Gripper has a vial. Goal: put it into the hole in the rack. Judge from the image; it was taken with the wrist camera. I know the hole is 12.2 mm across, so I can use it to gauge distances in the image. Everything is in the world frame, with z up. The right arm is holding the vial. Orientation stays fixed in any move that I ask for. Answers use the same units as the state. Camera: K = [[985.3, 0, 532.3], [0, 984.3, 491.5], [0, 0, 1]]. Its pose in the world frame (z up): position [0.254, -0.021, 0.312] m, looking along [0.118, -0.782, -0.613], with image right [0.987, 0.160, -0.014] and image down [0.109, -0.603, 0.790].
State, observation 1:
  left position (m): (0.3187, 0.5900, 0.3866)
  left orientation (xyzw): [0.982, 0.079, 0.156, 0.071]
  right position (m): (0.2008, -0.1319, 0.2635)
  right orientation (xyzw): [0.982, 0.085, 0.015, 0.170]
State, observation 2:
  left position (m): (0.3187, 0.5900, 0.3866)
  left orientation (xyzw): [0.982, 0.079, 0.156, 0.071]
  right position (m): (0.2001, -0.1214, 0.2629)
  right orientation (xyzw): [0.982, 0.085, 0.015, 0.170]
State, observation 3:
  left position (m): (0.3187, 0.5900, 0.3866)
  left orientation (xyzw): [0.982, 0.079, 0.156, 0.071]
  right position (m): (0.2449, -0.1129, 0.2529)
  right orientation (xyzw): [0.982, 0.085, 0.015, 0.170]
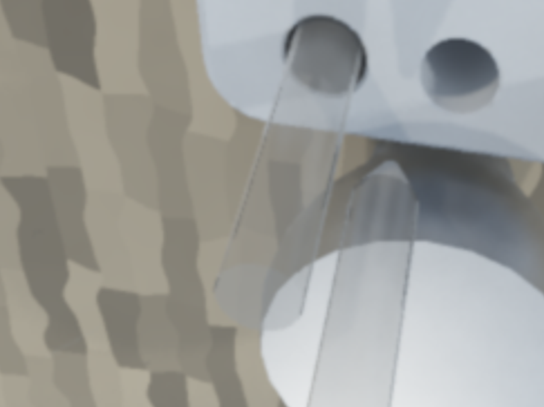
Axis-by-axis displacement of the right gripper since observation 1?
(0.0441, 0.0190, -0.0106)

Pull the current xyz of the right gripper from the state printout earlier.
(0.2449, -0.1129, 0.2529)

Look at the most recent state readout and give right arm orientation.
[0.982, 0.085, 0.015, 0.170]
